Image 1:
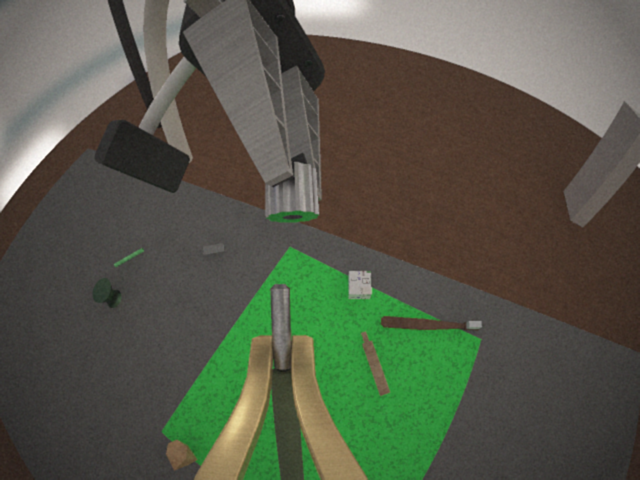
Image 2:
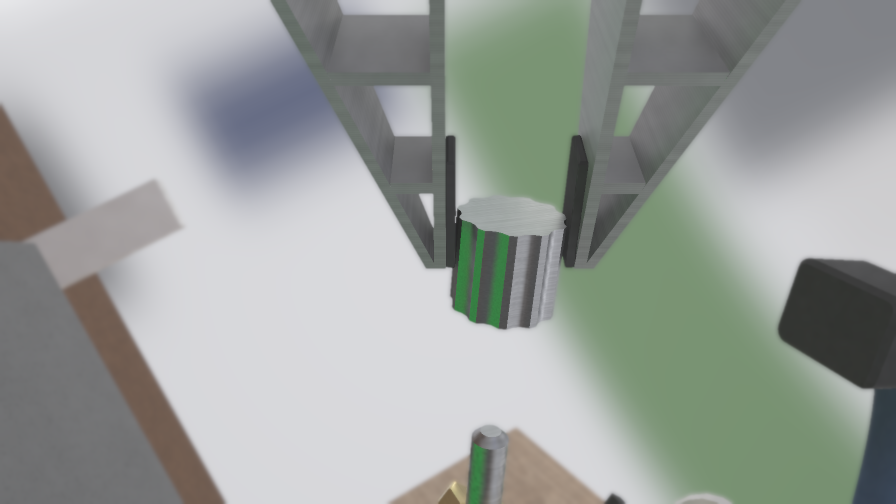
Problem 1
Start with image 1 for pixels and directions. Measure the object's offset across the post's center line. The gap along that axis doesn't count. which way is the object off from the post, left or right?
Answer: right

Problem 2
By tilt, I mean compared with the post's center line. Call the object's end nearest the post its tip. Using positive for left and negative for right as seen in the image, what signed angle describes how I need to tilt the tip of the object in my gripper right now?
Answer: 2°

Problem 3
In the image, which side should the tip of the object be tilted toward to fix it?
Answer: Left

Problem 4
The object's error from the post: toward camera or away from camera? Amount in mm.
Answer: Toward camera, 3.1 mm.

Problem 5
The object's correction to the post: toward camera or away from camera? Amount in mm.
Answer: Away from camera, 3.1 mm.
